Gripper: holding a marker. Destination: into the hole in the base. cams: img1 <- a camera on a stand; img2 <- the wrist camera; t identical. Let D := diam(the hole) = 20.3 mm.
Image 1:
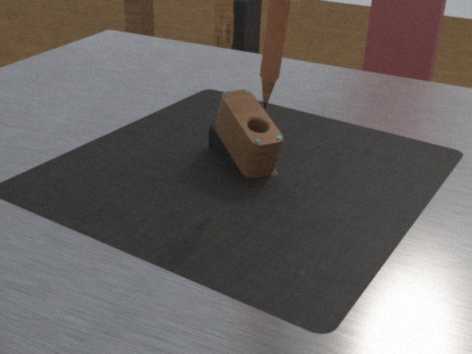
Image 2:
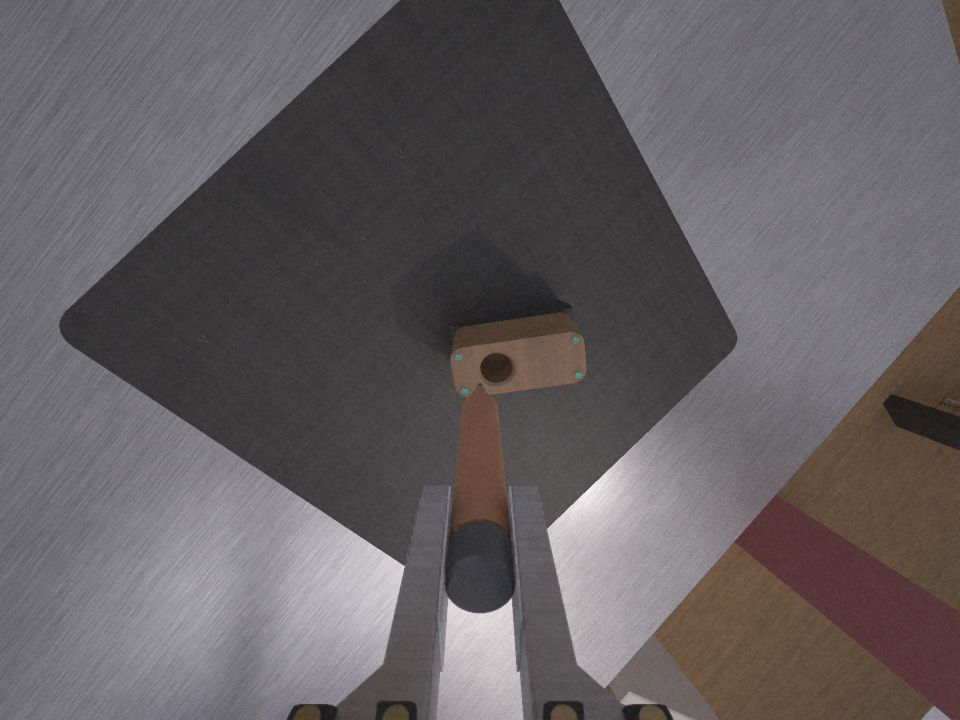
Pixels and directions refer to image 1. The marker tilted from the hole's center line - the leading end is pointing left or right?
Right
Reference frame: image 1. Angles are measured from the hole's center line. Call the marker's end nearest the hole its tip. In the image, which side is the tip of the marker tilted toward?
Right
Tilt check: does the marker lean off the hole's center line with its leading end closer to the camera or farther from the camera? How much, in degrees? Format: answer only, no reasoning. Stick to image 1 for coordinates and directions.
2 degrees farther
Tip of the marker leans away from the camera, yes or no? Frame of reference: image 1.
Yes
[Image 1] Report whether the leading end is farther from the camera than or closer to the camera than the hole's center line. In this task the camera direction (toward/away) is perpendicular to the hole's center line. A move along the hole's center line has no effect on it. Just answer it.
Closer
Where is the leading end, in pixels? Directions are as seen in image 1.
(264, 108)
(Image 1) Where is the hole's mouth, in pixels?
(258, 124)
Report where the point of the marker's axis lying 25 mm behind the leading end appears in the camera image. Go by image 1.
(267, 86)
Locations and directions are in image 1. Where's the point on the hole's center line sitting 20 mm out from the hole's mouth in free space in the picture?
(262, 108)
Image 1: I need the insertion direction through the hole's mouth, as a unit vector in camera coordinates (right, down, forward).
[-0.18, 0.71, 0.68]
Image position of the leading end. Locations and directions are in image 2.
(480, 384)
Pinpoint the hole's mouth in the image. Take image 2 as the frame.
(496, 369)
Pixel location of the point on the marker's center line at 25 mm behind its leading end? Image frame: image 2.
(480, 400)
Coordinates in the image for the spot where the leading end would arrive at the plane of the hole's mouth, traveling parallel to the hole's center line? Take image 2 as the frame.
(480, 364)
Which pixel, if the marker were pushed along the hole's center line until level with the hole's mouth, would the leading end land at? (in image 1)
(258, 132)
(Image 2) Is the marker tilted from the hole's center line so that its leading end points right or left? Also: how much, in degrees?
0 degrees
